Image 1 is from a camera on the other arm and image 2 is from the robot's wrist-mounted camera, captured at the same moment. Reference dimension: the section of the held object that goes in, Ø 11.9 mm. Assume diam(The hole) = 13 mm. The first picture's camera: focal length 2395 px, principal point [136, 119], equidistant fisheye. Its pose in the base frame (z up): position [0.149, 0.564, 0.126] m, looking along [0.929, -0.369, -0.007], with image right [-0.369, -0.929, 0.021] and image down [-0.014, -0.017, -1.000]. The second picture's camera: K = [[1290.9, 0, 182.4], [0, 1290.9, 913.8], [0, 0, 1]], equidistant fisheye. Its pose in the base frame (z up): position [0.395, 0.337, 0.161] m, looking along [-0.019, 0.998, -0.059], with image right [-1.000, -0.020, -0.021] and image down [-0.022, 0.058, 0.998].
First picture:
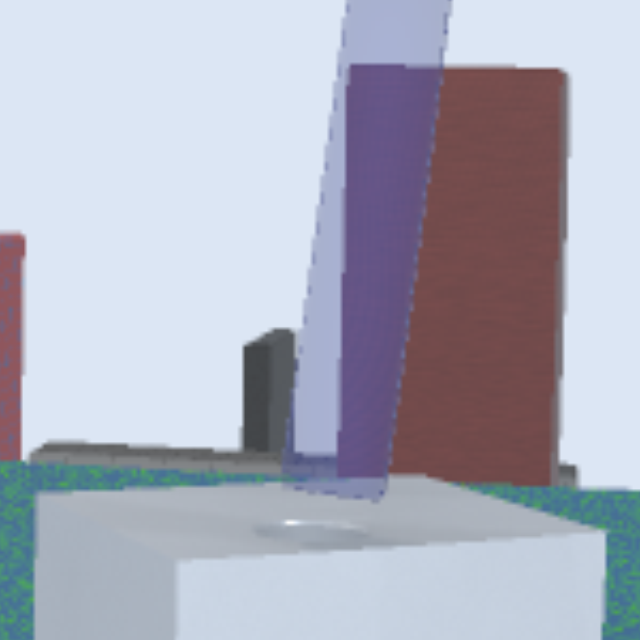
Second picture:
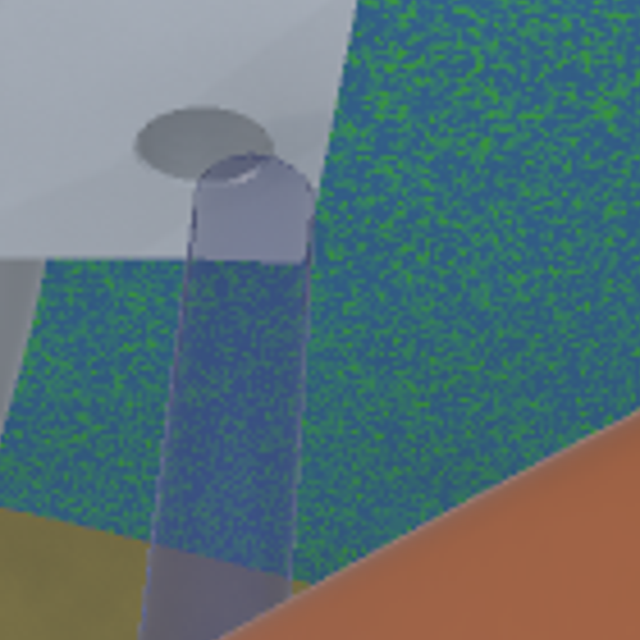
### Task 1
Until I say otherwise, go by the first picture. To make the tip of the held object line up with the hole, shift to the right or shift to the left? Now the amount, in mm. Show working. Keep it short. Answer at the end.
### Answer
Leading end at [331, 494], hole at [311, 530]
Gap along the axis ≈ 5.1 mm
Pushed straight in, it lands at [330, 538]
Its miss has a component of 18.7 px to the right
Scale that way ≈ 8.84 px/mm
Offset = 18.7 / 8.84 = 2.1 mm
=> 2.1 mm left

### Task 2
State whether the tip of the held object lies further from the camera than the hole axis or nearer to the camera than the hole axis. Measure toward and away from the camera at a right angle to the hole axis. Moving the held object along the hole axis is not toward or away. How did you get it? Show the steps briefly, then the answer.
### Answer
The first picture: leading end at [331, 494], hole at [311, 530]
The second picture: leading end at [255, 191], hole at [203, 149]
Let g be the gap along the axis, d the offset away from the first picture's camera, and s the offset to the right in the first picture
s ≈ 2.1 mm
In the first picture it looks 4.2 mm out along the axis: 0.98 g + 0.18 d = 4.2
In the second picture it looks 5.2 mm across the axis (right is positive): -0.89 d + 0.46 s = 5.2
Solving: g = 5.2 mm, d = -4.8 mm
=> Nearer

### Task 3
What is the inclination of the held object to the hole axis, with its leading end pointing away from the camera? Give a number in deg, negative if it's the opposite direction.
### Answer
-8

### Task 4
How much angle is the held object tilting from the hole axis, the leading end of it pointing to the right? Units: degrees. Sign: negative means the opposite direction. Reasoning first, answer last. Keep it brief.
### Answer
Leading end at [331, 494]
50 mm back along its center line: [391, 56]
If it were straight, that would be at [342, 46]
The difference has a component of 50.0 px to the right
At about 8.9 px/mm, that's 50.0 / 8.9 = 5.6 mm
Its tail end leans asin(5.6 / 50) = 6° that way, so its leading end points to the left
=> -6
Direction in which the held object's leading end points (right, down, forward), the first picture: [-0.14, 0.98, -0.12]
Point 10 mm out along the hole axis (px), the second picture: [202, 228]
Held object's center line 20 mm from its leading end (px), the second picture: [241, 342]
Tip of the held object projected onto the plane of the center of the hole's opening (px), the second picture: [255, 152]

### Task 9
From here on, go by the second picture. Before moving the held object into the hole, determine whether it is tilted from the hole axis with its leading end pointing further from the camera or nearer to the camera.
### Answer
Further

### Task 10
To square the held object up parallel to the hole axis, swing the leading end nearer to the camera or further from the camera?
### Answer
Nearer
